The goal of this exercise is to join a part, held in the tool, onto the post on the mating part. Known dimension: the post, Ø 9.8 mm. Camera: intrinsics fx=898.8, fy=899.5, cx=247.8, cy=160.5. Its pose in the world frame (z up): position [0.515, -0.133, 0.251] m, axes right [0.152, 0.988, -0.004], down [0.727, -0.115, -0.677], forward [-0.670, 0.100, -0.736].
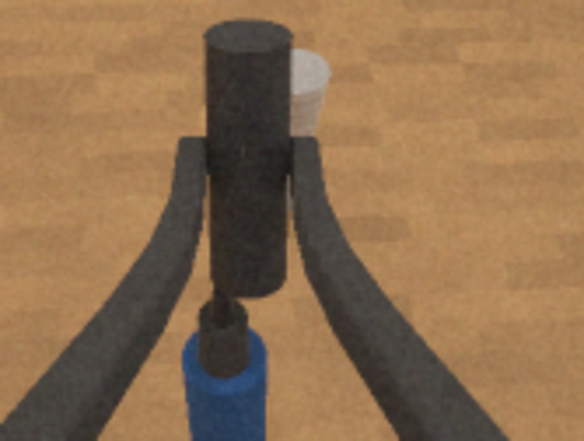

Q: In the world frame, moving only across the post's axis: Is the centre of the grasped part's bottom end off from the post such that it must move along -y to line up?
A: Yes
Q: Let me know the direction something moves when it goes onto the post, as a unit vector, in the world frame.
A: [0.00, 0.00, -1.00]
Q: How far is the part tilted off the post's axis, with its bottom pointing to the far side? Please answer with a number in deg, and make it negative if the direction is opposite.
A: -17.6
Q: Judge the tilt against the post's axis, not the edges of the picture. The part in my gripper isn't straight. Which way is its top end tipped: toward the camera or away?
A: Away from the camera.
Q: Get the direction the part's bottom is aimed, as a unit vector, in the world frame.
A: [0.30, -0.05, -0.95]
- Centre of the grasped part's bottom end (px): (248, 276)
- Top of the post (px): (221, 288)
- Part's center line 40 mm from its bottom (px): (248, 53)
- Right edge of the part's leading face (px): (286, 275)
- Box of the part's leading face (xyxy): [210, 254, 286, 300]
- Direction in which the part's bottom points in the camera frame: [0.00, 0.87, 0.50]
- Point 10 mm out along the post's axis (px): (219, 253)
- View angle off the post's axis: 34.6 deg
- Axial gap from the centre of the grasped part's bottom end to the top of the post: 2.9 mm
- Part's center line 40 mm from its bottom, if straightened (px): (246, 102)
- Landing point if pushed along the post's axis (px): (248, 286)
